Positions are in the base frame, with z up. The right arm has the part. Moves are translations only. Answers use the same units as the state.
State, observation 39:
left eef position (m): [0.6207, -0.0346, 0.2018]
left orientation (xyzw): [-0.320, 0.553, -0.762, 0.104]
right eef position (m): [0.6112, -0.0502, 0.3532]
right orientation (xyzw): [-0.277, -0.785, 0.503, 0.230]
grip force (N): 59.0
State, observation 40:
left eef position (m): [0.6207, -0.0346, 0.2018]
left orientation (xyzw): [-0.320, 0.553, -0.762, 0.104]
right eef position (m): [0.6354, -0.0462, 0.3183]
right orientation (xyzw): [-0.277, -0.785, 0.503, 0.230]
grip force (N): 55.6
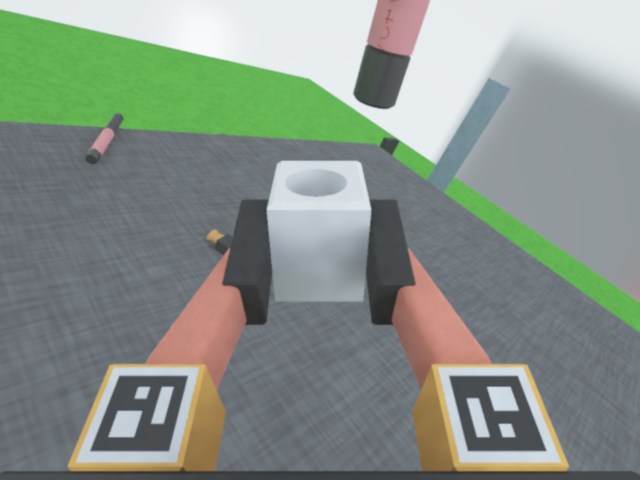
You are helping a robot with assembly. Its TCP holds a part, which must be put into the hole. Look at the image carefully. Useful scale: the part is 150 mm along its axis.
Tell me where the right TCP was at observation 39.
[0.6112, -0.0502, 0.3532]
